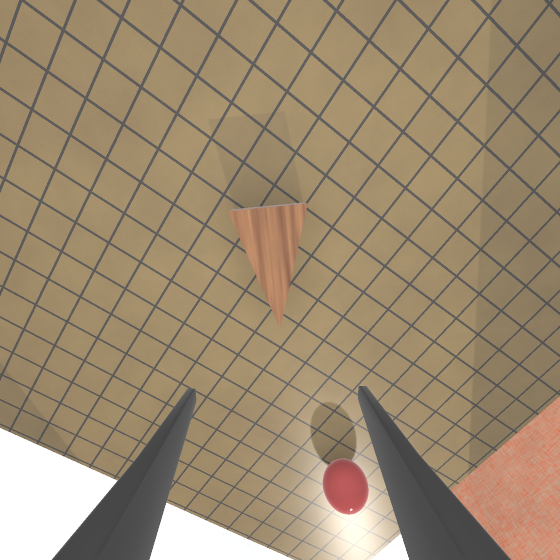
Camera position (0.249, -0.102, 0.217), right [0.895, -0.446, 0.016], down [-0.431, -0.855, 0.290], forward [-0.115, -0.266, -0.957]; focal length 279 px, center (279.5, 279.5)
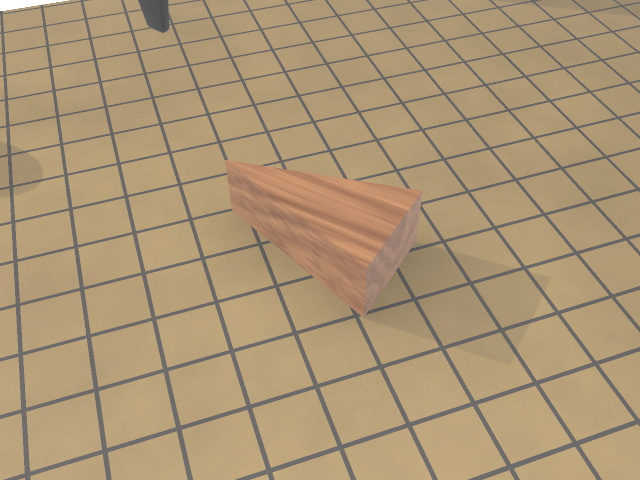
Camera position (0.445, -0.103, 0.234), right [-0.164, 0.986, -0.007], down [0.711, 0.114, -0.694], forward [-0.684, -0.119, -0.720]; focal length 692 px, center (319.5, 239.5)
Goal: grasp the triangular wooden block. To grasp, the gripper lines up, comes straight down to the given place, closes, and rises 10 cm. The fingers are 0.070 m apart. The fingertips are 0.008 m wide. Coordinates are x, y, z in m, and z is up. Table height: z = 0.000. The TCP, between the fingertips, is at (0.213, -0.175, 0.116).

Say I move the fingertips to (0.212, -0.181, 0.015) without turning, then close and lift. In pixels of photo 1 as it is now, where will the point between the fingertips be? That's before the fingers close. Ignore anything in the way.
(279, 311)

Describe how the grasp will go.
It's held firmly, and lifts cleanly.
